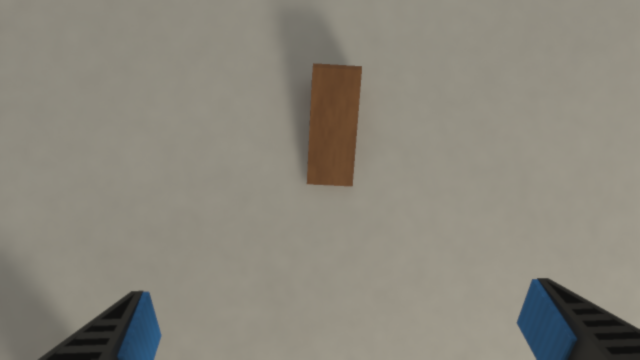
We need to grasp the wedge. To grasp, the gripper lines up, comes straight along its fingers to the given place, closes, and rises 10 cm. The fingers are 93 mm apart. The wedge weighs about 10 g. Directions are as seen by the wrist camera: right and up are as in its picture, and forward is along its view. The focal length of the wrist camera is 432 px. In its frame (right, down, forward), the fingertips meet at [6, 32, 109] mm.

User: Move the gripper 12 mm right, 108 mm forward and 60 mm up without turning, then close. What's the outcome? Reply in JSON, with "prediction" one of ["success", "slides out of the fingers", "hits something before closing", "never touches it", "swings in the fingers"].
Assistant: {"prediction": "success"}

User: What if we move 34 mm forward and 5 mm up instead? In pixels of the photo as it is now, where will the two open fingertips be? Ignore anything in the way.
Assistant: [195, 266] and [475, 258]

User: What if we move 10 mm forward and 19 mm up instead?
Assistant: [169, 232] and [506, 223]
